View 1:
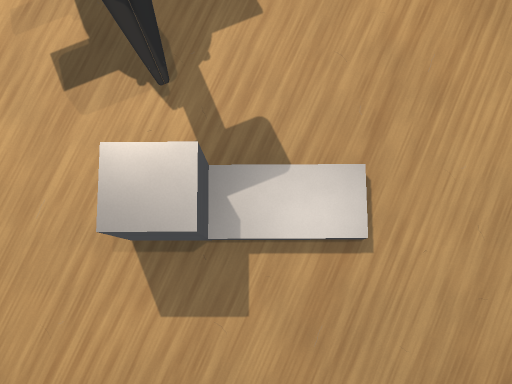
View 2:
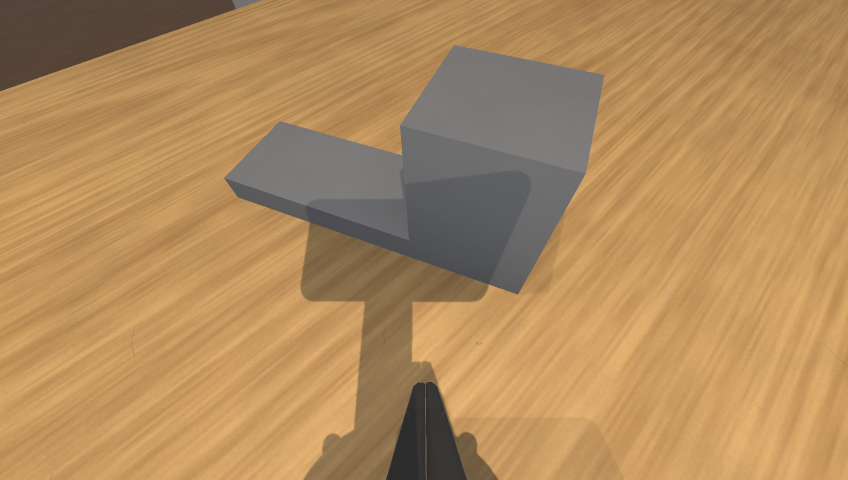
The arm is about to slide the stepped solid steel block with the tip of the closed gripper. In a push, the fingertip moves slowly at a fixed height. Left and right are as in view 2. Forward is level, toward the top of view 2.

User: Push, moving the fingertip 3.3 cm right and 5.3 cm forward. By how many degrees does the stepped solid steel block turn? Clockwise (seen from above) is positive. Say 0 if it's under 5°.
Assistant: -16
